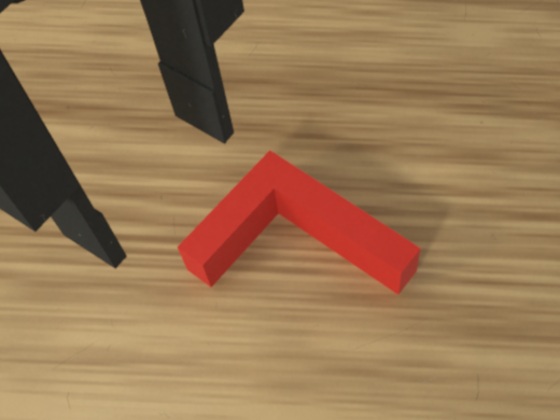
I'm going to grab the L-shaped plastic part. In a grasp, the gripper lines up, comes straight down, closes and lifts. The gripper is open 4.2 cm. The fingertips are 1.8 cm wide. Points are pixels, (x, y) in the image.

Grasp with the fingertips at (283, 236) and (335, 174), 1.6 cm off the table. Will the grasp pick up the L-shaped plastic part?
Yes.
